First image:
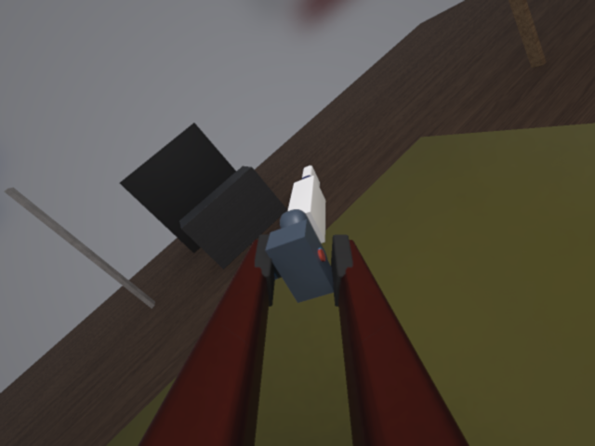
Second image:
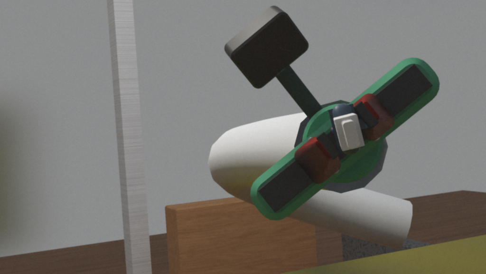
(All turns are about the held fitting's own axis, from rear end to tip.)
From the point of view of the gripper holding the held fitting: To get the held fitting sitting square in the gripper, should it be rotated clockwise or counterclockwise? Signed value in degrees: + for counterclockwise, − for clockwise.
-25
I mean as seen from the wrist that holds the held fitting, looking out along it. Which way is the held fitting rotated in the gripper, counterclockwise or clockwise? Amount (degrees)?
Counterclockwise, 25°
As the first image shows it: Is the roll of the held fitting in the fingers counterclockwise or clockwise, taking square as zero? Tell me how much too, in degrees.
Counterclockwise, 25°
